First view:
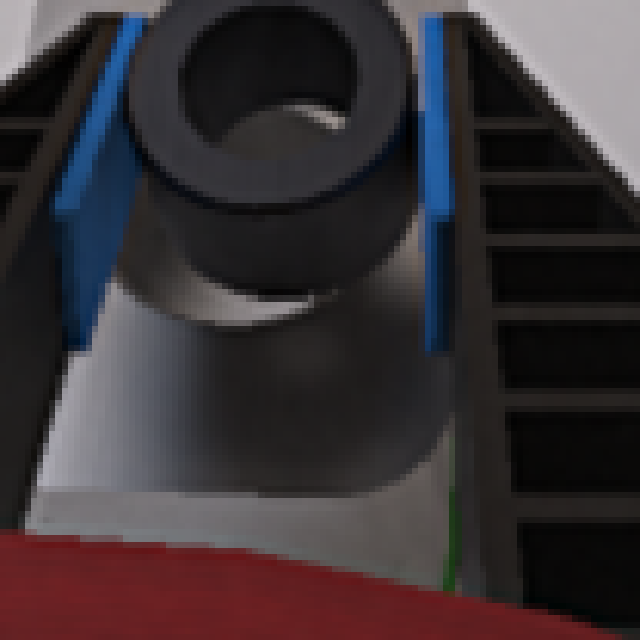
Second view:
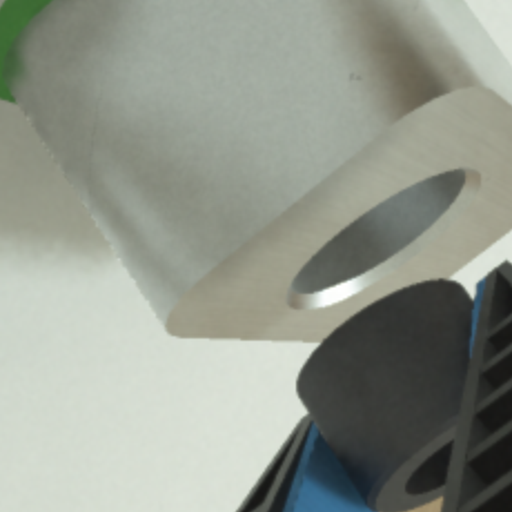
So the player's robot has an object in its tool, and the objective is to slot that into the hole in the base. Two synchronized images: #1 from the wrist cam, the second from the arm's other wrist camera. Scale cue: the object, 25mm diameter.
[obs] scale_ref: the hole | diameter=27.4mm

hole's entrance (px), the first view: (238, 197)
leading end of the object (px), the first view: (289, 177)
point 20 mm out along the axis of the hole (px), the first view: (223, 67)
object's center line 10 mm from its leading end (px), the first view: (278, 124)
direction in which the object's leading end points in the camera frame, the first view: [0.05, 0.51, 0.86]
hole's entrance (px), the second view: (385, 241)
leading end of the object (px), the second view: (383, 343)
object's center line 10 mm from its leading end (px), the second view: (424, 406)
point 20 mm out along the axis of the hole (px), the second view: (471, 365)
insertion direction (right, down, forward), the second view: [-0.56, -0.81, 0.13]
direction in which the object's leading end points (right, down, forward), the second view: [-0.55, -0.78, 0.31]
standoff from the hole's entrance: 12 mm
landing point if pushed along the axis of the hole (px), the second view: (330, 266)
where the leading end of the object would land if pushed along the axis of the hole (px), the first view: (295, 252)

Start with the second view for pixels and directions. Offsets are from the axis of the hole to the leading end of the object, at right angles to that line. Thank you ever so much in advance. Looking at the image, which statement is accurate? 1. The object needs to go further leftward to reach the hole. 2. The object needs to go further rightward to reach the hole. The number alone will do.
2

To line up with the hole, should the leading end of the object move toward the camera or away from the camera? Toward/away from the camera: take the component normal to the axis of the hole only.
away

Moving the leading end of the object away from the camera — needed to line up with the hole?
yes

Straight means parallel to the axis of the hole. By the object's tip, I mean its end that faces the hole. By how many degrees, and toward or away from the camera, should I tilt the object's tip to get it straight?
10 degrees, toward the camera.

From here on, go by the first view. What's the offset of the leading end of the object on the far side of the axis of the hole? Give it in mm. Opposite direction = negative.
-7
